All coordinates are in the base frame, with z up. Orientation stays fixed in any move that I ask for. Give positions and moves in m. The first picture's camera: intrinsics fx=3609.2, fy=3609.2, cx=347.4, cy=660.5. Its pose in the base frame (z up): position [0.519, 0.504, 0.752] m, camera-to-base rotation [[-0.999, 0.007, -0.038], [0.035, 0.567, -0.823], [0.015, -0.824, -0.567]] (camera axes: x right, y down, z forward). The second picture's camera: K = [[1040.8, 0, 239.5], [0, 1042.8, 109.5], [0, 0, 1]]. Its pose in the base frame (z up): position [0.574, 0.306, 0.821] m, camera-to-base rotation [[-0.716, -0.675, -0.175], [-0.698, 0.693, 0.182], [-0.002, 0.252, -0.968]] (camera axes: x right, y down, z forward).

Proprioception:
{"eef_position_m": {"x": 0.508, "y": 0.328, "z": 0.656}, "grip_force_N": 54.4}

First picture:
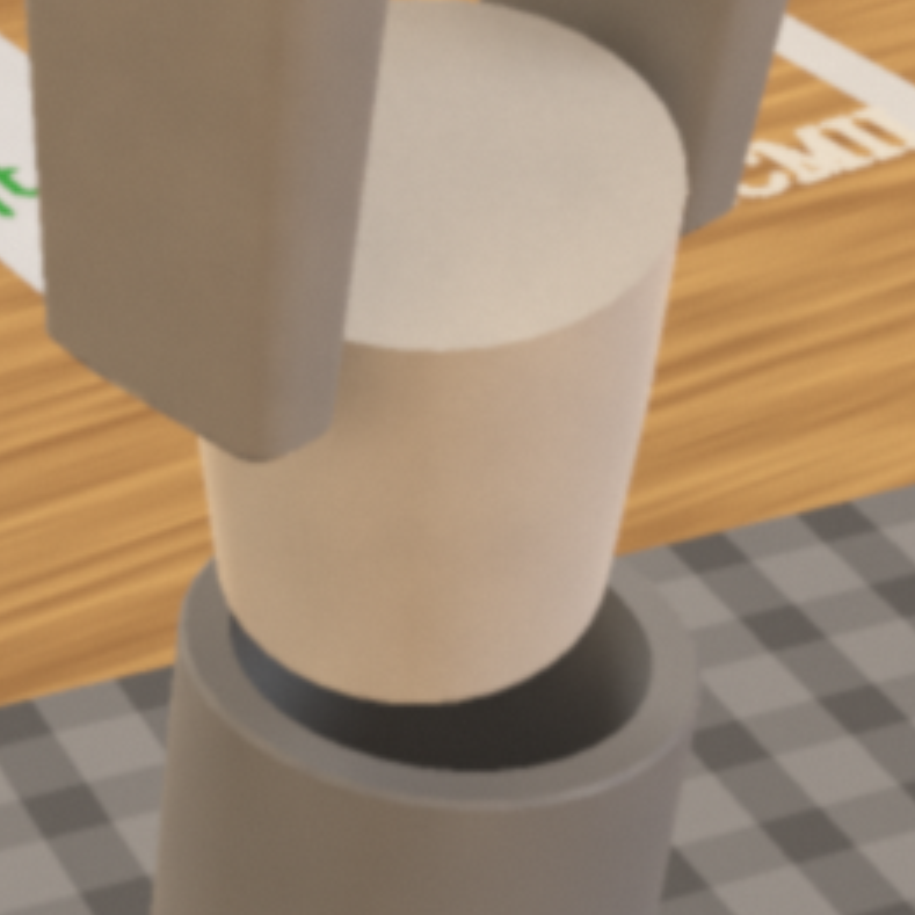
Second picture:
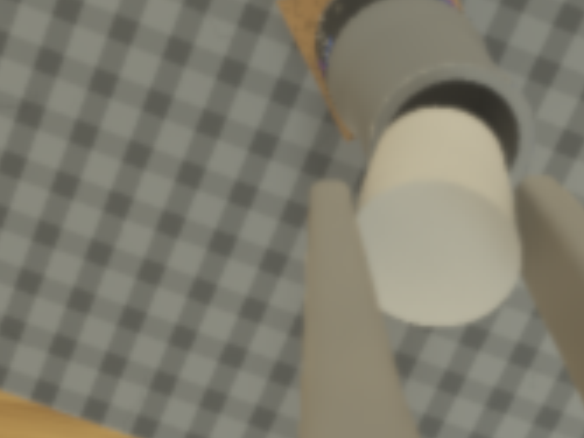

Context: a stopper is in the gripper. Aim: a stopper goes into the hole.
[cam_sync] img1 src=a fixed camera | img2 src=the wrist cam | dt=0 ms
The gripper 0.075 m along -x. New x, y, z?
{"x": 0.433, "y": 0.328, "z": 0.656}
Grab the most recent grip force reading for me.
54.4 N
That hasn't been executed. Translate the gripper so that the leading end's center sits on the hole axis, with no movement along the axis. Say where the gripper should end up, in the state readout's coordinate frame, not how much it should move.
{"x": 0.505, "y": 0.324, "z": 0.656}
